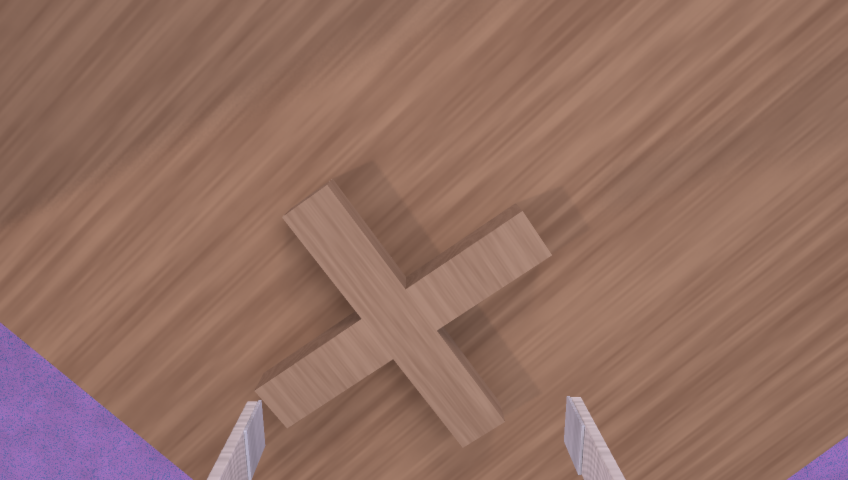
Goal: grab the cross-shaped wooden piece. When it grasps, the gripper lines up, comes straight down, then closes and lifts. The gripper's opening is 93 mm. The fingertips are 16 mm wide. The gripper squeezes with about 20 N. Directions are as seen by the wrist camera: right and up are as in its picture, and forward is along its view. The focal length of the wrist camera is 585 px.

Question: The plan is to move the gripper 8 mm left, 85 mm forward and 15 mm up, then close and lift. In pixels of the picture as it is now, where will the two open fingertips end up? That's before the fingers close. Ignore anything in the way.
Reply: [296, 331] and [502, 328]

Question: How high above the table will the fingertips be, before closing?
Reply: 29 mm

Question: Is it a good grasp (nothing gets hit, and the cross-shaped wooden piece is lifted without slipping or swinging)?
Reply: No
